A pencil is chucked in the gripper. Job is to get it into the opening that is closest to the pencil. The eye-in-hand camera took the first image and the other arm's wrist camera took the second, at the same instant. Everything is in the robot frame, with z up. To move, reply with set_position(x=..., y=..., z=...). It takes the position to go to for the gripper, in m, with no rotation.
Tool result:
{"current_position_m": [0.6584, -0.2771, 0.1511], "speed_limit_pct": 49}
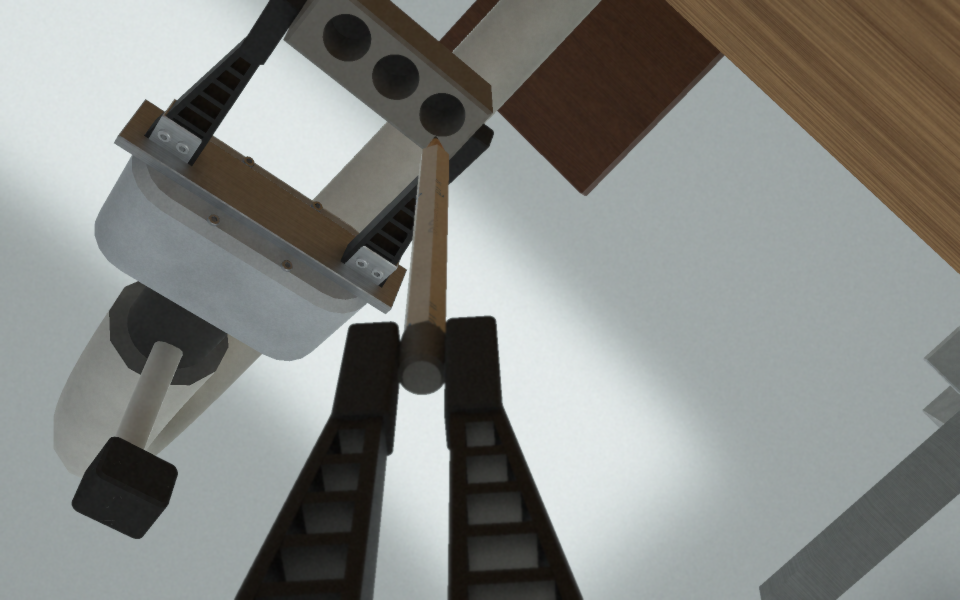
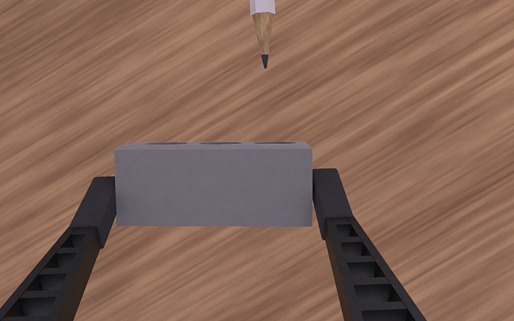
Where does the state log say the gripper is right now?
[0.6584, -0.2771, 0.1511]
